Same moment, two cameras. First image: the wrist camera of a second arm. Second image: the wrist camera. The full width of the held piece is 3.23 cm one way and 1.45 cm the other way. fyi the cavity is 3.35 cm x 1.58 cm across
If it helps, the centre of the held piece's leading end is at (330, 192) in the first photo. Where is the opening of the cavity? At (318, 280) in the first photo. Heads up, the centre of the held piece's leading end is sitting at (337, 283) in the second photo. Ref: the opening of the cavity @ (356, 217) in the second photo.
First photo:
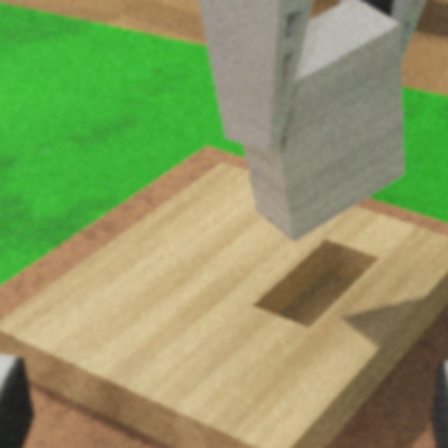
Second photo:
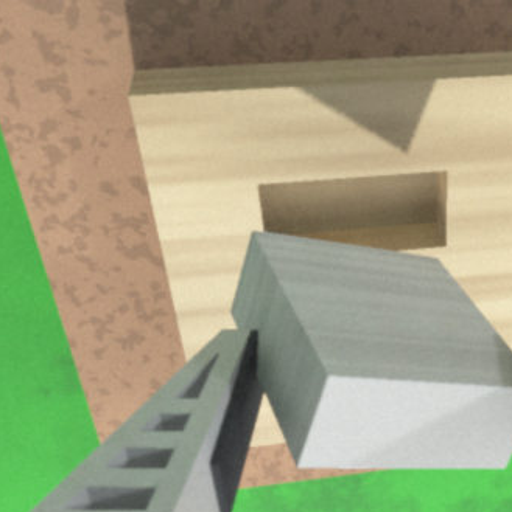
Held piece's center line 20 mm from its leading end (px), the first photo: (322, 120)
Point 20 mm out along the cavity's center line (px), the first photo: (319, 208)
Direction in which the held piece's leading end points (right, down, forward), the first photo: [0.10, 0.60, 0.80]
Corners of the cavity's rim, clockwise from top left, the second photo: (257, 184), (447, 170), (446, 246), (267, 262)
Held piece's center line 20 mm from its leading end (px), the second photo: (379, 351)
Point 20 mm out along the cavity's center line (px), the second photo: (369, 274)
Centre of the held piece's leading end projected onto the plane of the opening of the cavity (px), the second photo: (326, 221)
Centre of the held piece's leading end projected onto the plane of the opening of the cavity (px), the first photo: (328, 269)
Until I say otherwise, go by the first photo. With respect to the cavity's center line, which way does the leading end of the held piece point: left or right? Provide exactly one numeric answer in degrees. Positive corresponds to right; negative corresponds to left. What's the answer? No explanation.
6
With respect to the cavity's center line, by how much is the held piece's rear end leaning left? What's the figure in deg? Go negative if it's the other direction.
6
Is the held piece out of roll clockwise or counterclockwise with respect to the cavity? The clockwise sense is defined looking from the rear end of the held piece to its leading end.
Clockwise
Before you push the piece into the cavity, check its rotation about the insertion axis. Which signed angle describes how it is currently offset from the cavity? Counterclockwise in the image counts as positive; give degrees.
-21°
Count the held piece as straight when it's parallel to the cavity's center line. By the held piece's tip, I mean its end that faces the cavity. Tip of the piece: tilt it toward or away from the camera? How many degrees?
Toward, 11°
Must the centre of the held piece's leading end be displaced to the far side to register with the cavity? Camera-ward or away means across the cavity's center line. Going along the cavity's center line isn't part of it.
No
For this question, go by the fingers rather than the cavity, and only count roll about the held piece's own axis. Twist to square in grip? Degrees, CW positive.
-21°
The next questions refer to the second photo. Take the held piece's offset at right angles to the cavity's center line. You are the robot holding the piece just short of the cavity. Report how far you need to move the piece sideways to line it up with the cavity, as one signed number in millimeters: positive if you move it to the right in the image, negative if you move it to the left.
+5.5 mm
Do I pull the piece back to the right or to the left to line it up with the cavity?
right
